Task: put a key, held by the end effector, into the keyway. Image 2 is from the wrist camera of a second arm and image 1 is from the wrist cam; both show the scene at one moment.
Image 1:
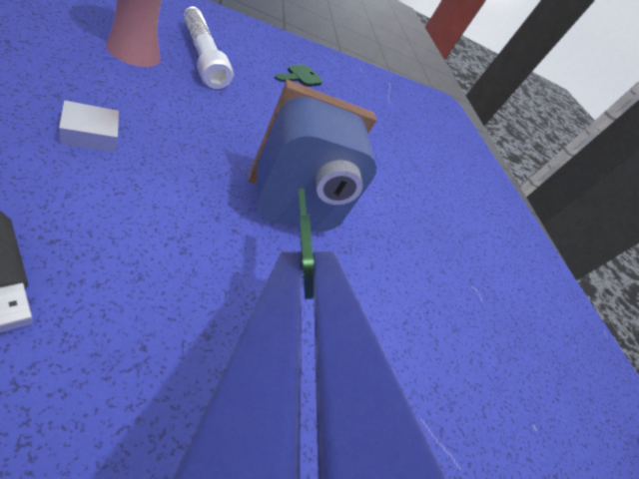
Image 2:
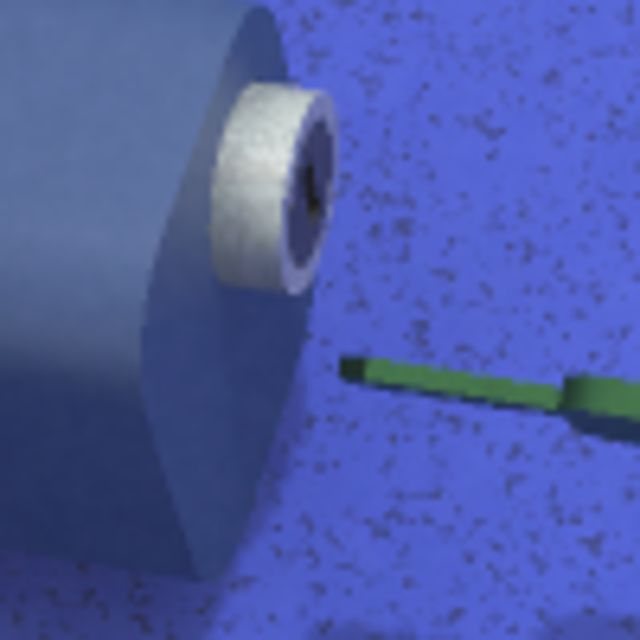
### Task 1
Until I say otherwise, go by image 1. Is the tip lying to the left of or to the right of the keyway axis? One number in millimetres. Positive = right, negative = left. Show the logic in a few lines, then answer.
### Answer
Tip at [301, 190], keyway at [339, 188]
Gap along the axis ≈ 7.5 mm
Pushed straight in, it lands at [300, 177]
Its miss has a component of 38.0 px left
Scale that way ≈ 2.54 px/mm
Offset = 38.0 / 2.54 = 15.0 mm
Final answer: -15.0
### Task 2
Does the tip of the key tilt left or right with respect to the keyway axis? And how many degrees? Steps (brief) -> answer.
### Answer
Tip at [301, 190]
30 mm back along its center line: [306, 255]
If it were straight, that would be at [306, 255]
The difference has a component of 0.0 px right
At about 3.09 px/mm, that's 0.0 / 3.09 = 0.0 mm
Its tail end leans asin(0.0 / 30) = 0° that way
Final answer: 0°
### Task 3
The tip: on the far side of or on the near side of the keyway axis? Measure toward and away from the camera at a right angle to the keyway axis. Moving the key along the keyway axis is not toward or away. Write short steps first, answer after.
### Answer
Image 1: tip at [301, 190], keyway at [339, 188]
Image 2: tip at [341, 369], keyway at [310, 193]
Let g be the gap along the axis, d the offset away from image 1's camera, and s the offset to the right in image 1
s ≈ -15.0 mm
In image 1 it looks -1.8 mm out along the axis: 0.7 g + 0.72 d + 0.05 s = -1.8
In image 2 it looks 4.9 mm out along the axis: 0.97 g + 0.25 d + 0.01 s = 4.9
Solving: g = 7.4 mm, d = -8.7 mm
Final answer: Near side
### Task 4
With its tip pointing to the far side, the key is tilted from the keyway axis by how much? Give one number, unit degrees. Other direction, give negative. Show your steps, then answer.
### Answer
Tip at [301, 190]
30 mm back along its center line: [306, 255]
If it were straight, that would be at [306, 255]
The difference has a component of 0.0 px to the far side
At about 1.86 px/mm, that's 0.0 / 1.86 = 0.0 mm
Its tail end leans asin(0.0 / 30) = 0° that way
Final answer: 0
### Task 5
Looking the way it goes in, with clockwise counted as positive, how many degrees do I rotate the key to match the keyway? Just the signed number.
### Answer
+24
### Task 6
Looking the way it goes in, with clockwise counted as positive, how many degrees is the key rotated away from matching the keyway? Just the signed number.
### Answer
-24
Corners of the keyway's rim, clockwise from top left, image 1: [341, 180], [347, 182], [338, 196], [332, 194]
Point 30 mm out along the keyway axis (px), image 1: [350, 247]
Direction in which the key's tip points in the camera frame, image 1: [-0.09, -0.77, 0.63]
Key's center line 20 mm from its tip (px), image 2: [570, 404]
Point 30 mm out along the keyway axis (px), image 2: [639, 242]
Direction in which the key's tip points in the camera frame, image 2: [-0.98, -0.14, 0.13]
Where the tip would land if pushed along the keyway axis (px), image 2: [257, 355]
